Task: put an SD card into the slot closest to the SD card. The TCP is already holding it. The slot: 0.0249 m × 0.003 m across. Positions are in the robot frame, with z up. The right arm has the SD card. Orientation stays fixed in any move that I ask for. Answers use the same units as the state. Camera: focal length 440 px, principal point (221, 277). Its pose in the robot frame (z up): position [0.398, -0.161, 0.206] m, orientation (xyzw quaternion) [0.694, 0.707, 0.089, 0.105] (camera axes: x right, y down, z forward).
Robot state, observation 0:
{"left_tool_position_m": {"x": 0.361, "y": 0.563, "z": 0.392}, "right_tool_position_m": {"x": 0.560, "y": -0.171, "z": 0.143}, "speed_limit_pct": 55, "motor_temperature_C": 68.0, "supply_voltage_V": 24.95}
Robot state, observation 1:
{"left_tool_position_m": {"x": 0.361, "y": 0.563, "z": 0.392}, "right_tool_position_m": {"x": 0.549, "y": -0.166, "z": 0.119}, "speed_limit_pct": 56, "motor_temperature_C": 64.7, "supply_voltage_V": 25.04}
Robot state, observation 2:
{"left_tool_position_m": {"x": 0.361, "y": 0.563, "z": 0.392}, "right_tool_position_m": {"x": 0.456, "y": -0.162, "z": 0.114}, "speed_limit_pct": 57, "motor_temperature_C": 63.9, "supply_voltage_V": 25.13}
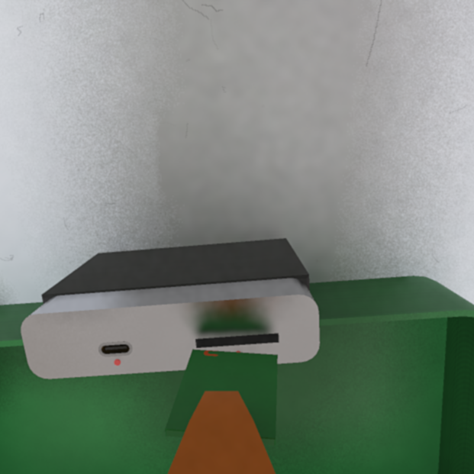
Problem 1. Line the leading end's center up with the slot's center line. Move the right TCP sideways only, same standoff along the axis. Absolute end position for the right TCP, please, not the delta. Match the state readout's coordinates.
{"x": 0.455, "y": -0.161, "z": 0.114}
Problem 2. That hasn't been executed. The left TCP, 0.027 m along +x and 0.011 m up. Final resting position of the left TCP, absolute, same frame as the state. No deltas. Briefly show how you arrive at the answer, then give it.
Now at {"x": 0.361, "y": 0.563, "z": 0.392}
Move by {"x": 0.027, "y": 0.000, "z": 0.011}
x: 0.361 + 0.027 = 0.388
y: 0.563 + 0.000 = 0.563
z: 0.392 + 0.011 = 0.403
So: {"x": 0.388, "y": 0.563, "z": 0.403}
